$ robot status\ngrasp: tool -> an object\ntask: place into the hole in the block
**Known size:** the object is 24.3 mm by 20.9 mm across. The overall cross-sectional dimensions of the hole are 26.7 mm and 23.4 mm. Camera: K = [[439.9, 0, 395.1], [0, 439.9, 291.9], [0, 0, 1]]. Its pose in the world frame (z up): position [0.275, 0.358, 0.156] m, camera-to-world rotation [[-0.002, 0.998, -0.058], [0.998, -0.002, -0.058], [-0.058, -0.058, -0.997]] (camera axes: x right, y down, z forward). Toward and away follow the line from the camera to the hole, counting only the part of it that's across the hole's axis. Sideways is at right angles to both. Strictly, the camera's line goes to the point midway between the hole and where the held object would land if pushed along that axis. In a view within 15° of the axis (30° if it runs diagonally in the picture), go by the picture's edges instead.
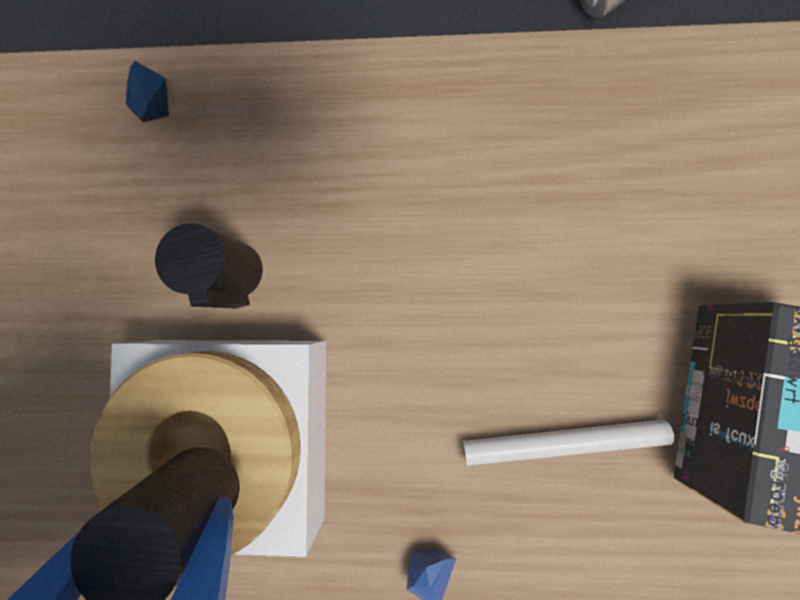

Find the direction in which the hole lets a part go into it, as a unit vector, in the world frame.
[0.00, 0.00, -1.00]

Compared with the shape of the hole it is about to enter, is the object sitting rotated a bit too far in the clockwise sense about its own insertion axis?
Yes

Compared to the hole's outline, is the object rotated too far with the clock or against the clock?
with

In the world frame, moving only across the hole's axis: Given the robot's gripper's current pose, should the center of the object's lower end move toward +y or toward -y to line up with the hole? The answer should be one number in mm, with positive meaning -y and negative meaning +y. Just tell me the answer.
7.0

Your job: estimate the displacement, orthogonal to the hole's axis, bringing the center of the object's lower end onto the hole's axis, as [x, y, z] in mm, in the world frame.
[-6.5, -7.0, 0.0]

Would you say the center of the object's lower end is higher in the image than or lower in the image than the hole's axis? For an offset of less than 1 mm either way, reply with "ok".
lower

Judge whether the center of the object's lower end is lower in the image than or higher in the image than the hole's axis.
lower

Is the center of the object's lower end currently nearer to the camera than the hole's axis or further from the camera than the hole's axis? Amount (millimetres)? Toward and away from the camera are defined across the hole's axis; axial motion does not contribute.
2.2 mm nearer

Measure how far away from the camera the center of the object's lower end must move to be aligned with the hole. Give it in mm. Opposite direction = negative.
2.2

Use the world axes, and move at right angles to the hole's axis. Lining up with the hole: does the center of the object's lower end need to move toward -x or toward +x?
-x

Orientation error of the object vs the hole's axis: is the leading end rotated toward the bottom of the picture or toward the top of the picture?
up

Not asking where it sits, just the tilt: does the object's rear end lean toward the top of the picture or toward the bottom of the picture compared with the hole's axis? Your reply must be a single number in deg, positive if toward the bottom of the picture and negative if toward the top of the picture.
5

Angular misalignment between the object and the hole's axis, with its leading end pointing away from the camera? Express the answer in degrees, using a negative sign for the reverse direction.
1

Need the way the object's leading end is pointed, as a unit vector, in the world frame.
[-0.06, -0.06, -1.00]
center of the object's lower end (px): (199, 487)
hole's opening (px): (187, 453)
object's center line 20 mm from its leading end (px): (158, 528)
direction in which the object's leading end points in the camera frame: [0.00, 0.00, 1.00]
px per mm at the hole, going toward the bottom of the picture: 3.6
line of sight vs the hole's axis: 32°
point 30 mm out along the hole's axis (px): (112, 497)

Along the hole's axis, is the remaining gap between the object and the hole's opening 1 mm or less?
no
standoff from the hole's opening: 6.6 mm
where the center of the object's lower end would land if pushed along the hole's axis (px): (211, 478)
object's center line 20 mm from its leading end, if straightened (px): (153, 522)
